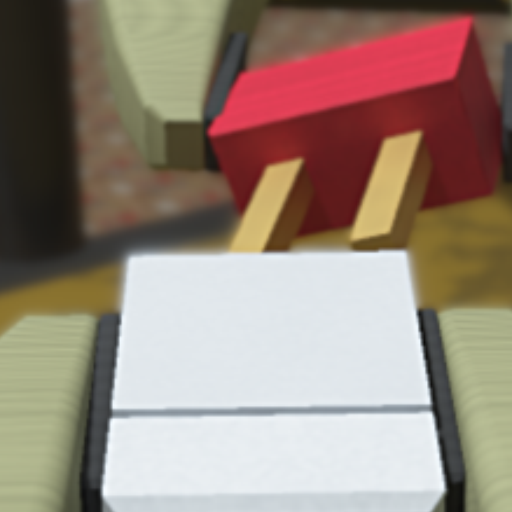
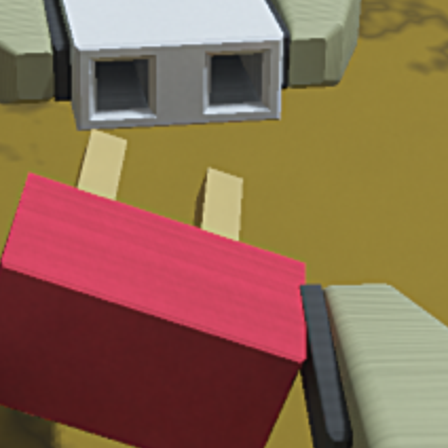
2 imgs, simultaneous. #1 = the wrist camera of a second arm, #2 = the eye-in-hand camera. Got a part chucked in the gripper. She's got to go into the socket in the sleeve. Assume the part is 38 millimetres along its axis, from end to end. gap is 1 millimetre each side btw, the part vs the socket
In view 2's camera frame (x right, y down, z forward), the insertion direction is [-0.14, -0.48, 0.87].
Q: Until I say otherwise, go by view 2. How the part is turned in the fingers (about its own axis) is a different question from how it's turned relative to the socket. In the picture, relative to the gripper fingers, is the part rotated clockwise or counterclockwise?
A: It's rotated clockwise.
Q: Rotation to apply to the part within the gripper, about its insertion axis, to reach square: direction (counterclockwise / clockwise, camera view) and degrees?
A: counterclockwise, 18°
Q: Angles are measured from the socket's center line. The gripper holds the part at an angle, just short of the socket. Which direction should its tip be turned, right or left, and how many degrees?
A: Left, 12 degrees
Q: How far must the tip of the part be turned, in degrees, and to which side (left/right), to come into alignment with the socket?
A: 12 degrees, left
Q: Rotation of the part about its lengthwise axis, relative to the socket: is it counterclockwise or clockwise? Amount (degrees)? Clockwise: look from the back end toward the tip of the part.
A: Clockwise, 18°
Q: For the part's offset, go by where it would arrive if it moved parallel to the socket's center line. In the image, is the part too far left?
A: Yes
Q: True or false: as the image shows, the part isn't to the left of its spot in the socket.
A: False
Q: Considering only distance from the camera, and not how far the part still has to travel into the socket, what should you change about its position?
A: Move it closer to the camera
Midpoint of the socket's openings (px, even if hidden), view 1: [268, 304]
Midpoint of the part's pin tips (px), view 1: [309, 269]
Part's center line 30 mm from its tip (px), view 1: [362, 130]
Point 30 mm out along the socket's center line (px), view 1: [263, 146]
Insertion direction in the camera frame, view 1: [0.02, 0.47, -0.88]
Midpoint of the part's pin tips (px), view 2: [162, 169]
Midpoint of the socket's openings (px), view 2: [180, 84]
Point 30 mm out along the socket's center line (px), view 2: [230, 215]
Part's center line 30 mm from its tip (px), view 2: [136, 328]
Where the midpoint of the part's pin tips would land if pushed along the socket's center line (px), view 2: [145, 118]
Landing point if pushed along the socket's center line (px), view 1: [314, 343]
